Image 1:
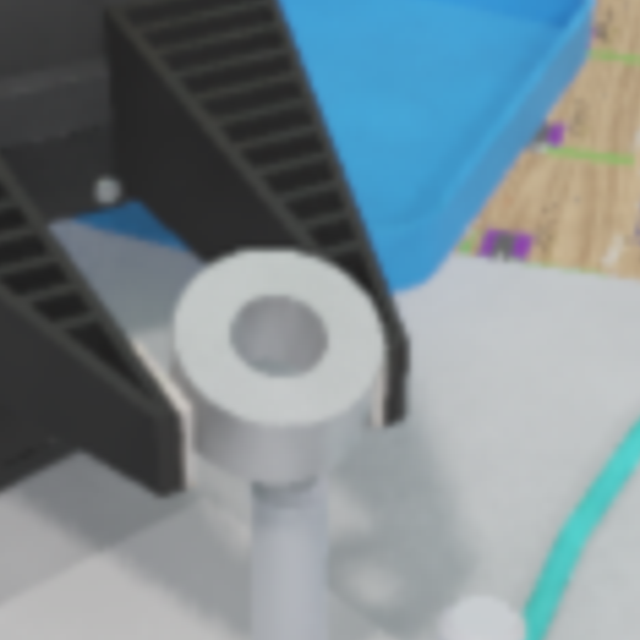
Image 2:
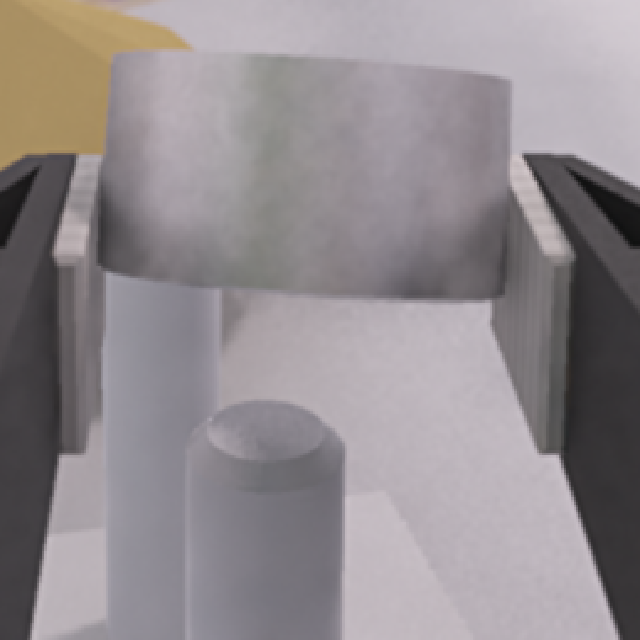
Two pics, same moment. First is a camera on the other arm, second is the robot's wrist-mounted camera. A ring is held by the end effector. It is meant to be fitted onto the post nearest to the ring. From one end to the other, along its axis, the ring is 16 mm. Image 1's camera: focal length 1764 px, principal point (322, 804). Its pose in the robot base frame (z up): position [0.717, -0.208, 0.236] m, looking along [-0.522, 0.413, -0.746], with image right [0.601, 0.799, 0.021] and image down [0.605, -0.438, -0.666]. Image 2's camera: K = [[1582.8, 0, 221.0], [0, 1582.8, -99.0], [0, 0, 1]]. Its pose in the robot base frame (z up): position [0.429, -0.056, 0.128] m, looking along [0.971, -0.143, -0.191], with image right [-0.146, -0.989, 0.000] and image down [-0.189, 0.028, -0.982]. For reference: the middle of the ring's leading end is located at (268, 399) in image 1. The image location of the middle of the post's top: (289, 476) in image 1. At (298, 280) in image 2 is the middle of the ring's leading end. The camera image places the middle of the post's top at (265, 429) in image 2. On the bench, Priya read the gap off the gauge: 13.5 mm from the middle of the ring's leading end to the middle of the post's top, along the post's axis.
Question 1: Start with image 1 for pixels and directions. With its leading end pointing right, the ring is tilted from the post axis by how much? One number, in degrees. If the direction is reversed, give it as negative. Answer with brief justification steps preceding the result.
Leading end at (268, 399)
10 mm back along its center line: (275, 359)
If it were straight, that would be at (268, 342)
The difference has a component of 6.8 px right
At about 6.84 px/mm, that's 6.8 / 6.84 = 1.0 mm
Its rear end leans asin(1.0 / 10) = 6° that way, so its leading end points left
=> -6
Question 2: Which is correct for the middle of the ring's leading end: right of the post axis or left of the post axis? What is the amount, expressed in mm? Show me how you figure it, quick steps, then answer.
Leading end at (268, 399), post at (289, 476)
Gap along the axis ≈ 13.5 mm
Pushed straight on, it lands at (268, 471)
Its miss has a component of 20.9 px left
Scale that way ≈ 6.39 px/mm
Offset = 20.9 / 6.39 = 3.3 mm
=> Left, 3.3 mm
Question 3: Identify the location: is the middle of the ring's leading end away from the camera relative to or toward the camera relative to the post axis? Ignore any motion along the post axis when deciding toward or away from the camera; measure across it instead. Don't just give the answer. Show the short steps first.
Image 1: leading end at (268, 399), post at (289, 476)
Image 2: leading end at (298, 280), post at (265, 429)
Let g be the gap along the axis, d the offset away from image 1's camera, and s the offset to the right in image 1
s ≈ -3.3 mm
In image 1 it looks 11.5 mm out along the axis: 0.79 g + 0.61 d = 11.5
In image 2 it looks 10.4 mm out along the axis: 0.87 g - 0.44 d + 0.22 s = 10.4
Solving: g = 13.5 mm, d = 1.4 mm
=> Away
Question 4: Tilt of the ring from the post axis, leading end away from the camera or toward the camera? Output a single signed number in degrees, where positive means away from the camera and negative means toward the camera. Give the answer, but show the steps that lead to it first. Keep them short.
If it were straight, the ring would be seen about 55° from end-on
It's seen about 35° from end-on
Its rear end leans 55 - 35 = 20° toward the camera, so its leading end points away from the camera
=> 20
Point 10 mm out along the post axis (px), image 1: (290, 423)
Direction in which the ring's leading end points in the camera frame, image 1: [-0.12, 0.37, 0.92]
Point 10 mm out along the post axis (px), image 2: (266, 308)
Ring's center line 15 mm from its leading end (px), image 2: (310, 77)
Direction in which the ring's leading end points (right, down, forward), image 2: [-0.07, 0.98, -0.16]
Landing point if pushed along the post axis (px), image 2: (296, 448)
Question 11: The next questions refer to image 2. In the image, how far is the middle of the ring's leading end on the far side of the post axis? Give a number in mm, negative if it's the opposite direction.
-2.6
